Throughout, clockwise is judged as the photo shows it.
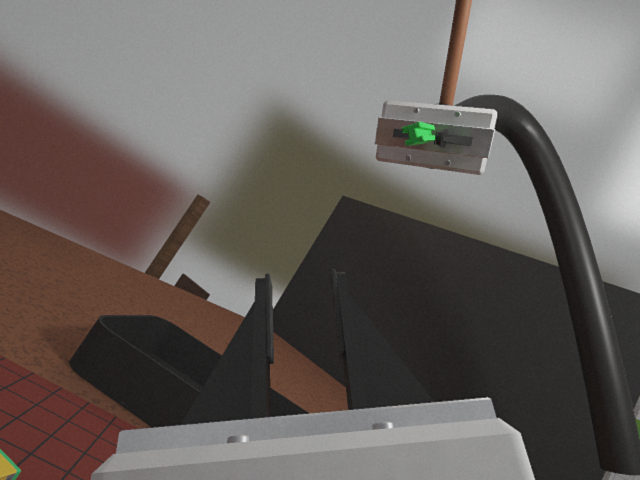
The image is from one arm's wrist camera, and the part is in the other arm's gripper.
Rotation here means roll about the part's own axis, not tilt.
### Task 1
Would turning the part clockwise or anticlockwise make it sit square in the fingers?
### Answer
clockwise
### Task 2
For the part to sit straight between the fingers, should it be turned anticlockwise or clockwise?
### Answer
clockwise
